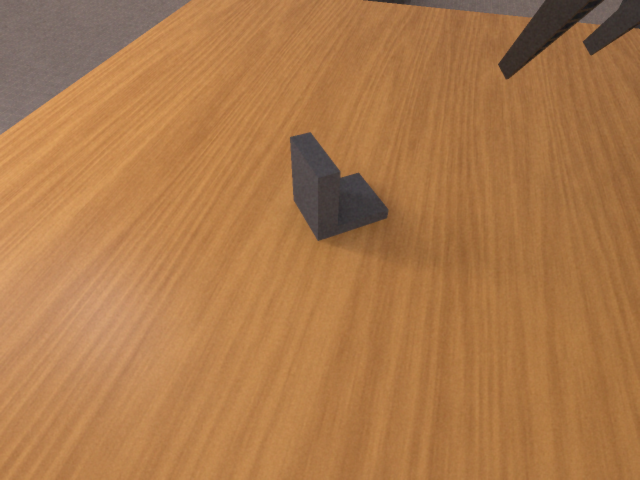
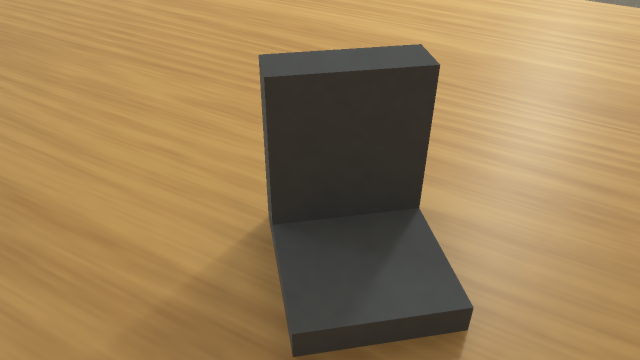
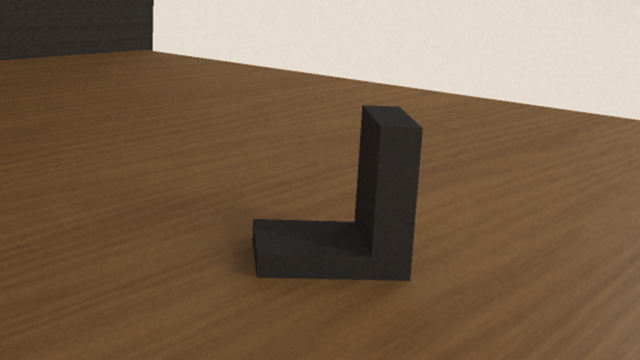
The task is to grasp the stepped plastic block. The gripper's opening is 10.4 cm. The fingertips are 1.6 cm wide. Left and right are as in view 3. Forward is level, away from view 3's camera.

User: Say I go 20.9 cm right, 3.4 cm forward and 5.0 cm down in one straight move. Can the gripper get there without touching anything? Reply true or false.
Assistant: false
